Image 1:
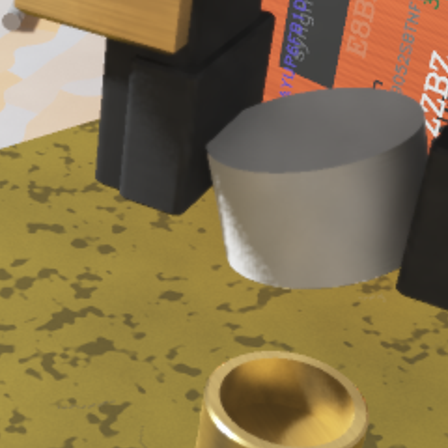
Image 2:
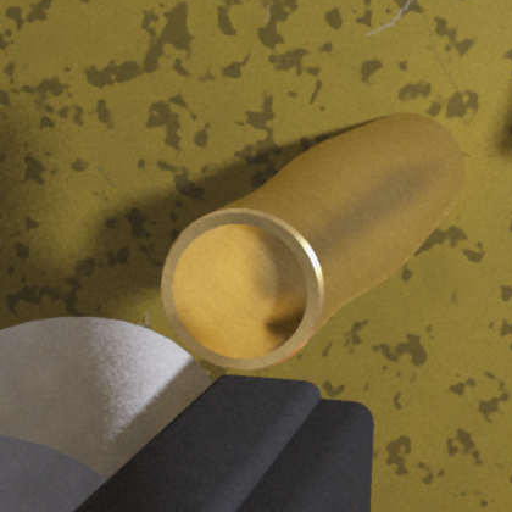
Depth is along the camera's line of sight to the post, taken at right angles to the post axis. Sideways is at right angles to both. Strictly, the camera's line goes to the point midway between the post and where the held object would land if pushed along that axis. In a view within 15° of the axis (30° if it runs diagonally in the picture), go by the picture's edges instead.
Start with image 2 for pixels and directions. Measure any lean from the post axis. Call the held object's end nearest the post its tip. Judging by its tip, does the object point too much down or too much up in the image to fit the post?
up
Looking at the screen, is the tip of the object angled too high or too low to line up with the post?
Too high
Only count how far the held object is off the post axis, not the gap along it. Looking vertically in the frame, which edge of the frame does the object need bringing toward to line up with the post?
The top edge
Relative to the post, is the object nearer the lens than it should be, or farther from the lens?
Farther
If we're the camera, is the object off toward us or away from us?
away from us
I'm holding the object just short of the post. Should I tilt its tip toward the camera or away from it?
Toward the camera.
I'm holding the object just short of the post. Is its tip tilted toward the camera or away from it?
Away from the camera.
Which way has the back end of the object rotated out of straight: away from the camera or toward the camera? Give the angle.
Toward the camera, 14°
